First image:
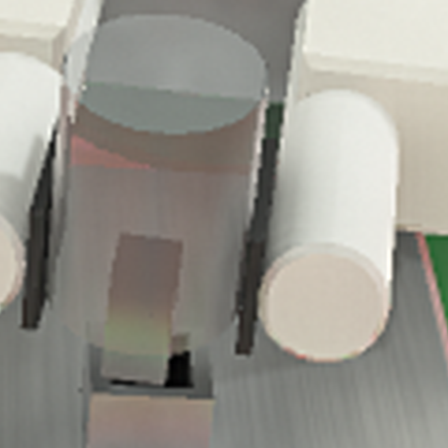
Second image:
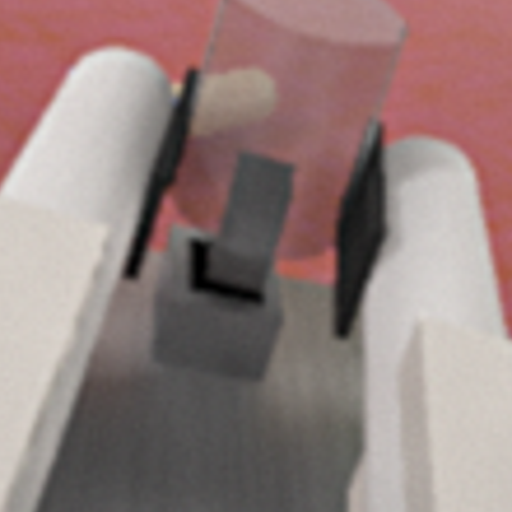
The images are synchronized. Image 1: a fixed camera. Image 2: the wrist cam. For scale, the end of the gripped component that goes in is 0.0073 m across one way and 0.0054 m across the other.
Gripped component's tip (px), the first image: (136, 359)
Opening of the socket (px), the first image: (149, 359)
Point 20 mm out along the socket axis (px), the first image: (170, 146)
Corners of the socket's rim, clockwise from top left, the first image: (110, 333), (184, 336), (189, 386), (113, 382)
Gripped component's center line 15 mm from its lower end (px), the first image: (152, 204)
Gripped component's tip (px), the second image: (237, 265)
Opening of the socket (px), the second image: (225, 269)
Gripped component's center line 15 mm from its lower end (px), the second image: (280, 123)
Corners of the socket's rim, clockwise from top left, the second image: (191, 238), (256, 251), (261, 302), (192, 289)
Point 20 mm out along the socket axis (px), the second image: (283, 80)
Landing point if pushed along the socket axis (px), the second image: (236, 268)
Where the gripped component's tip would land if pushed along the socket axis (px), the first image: (136, 362)

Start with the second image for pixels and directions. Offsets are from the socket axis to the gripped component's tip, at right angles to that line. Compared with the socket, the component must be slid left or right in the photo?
Left

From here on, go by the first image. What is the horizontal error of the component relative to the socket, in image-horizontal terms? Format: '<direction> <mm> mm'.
left 1.1 mm

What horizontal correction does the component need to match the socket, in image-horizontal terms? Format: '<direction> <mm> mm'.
right 1.1 mm

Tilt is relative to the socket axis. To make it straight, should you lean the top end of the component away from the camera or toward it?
away

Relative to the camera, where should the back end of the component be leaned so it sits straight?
Away from the camera
